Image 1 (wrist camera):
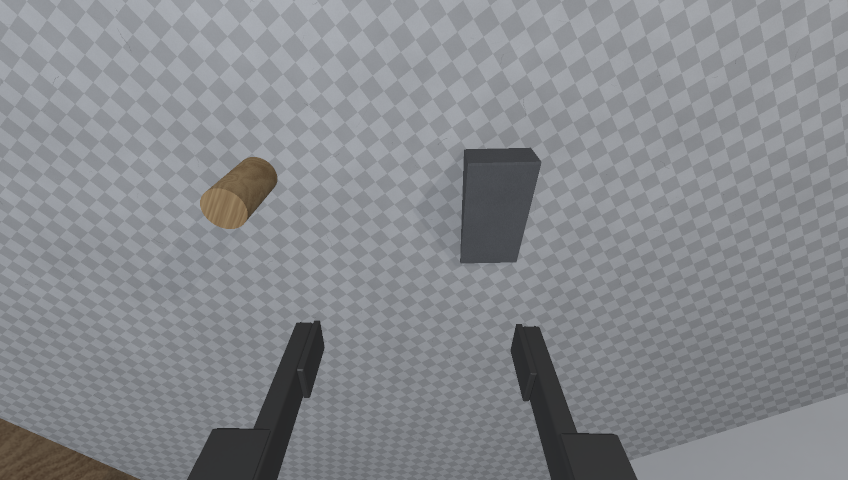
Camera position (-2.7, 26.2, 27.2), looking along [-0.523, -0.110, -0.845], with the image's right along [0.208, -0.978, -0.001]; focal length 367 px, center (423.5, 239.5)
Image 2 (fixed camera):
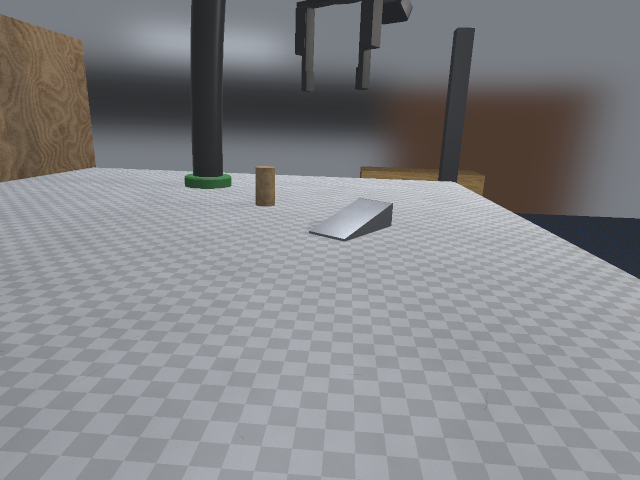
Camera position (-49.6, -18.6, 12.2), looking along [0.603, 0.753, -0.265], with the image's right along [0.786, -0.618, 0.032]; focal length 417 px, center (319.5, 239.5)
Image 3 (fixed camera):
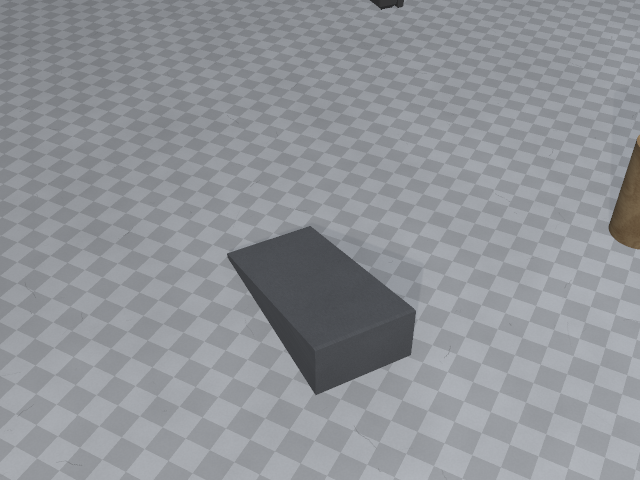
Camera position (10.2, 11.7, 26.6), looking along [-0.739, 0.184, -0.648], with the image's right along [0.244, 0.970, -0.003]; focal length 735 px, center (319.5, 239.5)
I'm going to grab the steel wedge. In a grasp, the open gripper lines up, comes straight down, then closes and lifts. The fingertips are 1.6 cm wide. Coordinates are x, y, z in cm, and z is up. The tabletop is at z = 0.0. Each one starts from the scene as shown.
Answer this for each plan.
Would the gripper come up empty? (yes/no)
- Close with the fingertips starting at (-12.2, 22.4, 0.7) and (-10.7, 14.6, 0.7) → no
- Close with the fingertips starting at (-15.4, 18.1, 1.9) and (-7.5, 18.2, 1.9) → yes
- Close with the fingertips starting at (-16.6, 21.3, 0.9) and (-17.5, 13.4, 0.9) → yes
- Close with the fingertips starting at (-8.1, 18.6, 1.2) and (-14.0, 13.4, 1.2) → yes
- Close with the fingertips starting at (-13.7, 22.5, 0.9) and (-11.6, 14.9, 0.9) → no
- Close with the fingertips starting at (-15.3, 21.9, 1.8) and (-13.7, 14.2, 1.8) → no
